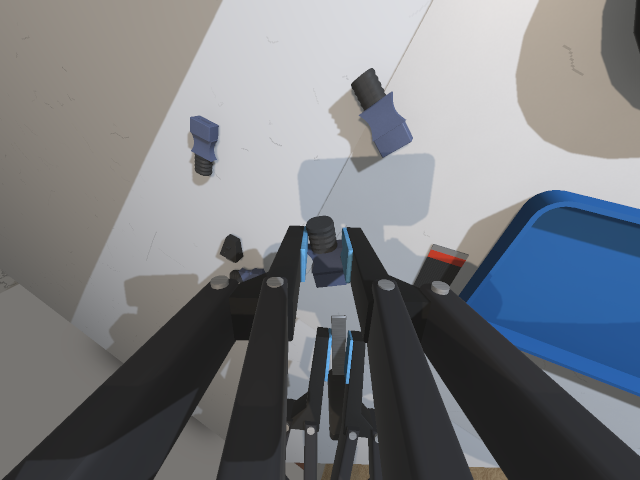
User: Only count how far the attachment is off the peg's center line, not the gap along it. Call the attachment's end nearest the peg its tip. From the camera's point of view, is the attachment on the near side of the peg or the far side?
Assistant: The far side.
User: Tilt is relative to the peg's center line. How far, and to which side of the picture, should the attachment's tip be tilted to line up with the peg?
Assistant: 7° to the left
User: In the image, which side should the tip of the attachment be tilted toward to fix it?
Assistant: Left
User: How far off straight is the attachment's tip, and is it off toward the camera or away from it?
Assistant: 10°, away from the camera
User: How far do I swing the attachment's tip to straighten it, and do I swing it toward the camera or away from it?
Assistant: 10°, toward the camera
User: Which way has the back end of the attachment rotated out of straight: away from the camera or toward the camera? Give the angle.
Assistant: Toward the camera, 10°
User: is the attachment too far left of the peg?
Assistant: yes
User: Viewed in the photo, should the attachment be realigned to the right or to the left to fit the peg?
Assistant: Right
